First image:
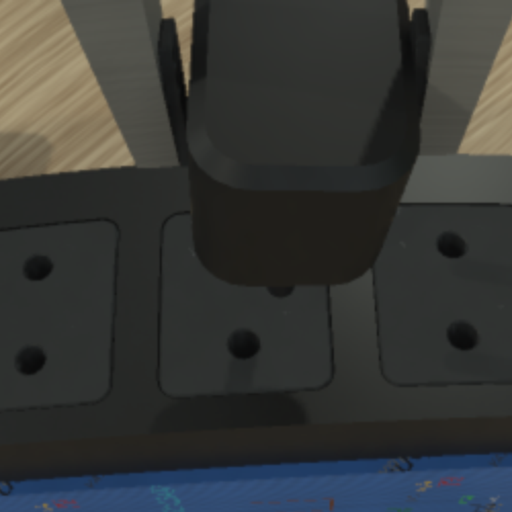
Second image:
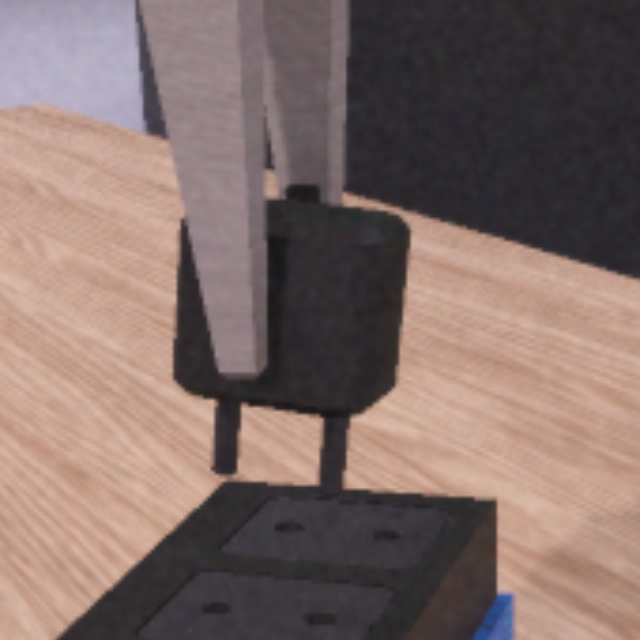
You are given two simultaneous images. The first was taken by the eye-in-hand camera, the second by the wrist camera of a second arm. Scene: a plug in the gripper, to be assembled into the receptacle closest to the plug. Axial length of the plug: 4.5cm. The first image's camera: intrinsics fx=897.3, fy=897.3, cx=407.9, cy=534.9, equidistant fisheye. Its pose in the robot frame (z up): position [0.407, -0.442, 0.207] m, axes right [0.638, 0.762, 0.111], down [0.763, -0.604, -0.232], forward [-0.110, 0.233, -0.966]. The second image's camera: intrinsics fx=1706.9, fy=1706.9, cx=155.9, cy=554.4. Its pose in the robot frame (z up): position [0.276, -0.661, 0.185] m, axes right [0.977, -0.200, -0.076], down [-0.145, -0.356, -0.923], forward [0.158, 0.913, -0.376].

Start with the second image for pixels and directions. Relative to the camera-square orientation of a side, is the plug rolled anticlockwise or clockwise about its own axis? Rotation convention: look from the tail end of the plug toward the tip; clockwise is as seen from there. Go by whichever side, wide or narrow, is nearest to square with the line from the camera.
Clockwise

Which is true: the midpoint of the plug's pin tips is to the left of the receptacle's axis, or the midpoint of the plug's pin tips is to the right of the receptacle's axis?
Right

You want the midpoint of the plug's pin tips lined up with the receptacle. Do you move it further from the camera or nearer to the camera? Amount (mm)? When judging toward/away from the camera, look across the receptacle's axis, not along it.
Nearer, 6.1 mm

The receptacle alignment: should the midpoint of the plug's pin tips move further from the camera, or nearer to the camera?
Nearer

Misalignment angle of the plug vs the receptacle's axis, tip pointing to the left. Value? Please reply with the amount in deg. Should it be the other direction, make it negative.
7

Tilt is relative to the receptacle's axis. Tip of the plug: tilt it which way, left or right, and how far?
7° to the right

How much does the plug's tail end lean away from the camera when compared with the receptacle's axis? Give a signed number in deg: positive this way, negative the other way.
2

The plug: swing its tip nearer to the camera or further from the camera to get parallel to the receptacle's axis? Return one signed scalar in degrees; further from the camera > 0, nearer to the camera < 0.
2
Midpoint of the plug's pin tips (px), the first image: x=279, y=231
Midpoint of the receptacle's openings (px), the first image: x=243, y=295
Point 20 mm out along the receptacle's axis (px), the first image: x=237, y=236
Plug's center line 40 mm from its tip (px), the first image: x=300, y=81
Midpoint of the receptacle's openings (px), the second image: x=268, y=612
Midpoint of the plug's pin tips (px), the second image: x=276, y=482
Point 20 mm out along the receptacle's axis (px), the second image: x=261, y=502
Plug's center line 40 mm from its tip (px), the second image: x=294, y=245
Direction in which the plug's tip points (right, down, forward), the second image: [-0.05, 0.94, 0.35]
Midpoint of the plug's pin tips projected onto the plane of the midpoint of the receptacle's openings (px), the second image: x=282, y=597
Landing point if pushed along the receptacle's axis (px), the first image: x=281, y=295
